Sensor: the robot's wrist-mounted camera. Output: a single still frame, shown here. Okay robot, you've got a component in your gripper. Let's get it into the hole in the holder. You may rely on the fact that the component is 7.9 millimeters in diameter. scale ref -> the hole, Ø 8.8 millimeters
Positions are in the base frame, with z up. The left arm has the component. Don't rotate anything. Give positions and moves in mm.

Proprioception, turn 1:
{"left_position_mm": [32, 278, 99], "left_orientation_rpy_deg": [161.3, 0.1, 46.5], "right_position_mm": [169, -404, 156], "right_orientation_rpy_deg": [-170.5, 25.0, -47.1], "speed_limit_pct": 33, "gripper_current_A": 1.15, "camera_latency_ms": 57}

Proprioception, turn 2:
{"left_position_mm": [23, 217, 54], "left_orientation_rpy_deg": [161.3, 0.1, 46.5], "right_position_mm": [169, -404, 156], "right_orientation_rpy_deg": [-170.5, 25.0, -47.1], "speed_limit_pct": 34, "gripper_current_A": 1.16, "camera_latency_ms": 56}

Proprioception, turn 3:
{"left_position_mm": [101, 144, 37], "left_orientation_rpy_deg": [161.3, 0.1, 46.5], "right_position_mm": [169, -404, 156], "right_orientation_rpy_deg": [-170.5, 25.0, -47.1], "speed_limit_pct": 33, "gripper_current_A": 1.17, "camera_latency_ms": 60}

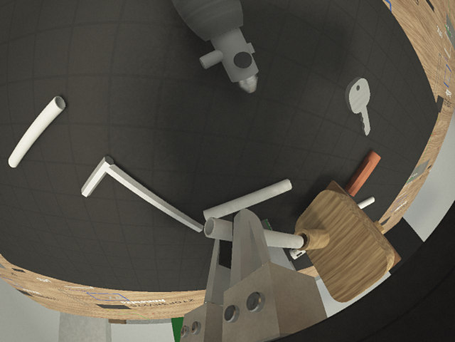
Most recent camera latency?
60 ms
